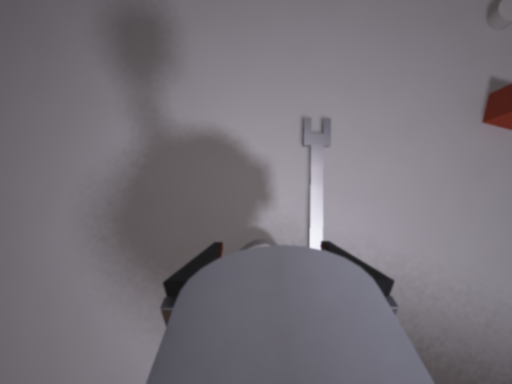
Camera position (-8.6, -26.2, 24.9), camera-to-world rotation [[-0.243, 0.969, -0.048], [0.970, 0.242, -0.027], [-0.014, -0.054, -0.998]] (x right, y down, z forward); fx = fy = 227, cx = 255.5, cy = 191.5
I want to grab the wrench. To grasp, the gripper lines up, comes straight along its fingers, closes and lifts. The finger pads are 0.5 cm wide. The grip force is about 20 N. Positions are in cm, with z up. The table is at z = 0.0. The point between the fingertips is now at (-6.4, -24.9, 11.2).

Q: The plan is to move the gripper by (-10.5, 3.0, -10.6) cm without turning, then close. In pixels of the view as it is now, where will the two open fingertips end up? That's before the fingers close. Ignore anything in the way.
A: (290, 138) and (343, 137)

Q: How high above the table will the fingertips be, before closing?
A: 0.7 cm

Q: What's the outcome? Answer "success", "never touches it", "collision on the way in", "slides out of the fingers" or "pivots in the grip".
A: success

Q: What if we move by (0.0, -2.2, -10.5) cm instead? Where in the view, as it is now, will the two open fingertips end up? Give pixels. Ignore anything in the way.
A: (218, 221) and (273, 220)

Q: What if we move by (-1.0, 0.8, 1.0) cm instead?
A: (238, 234) and (343, 233)
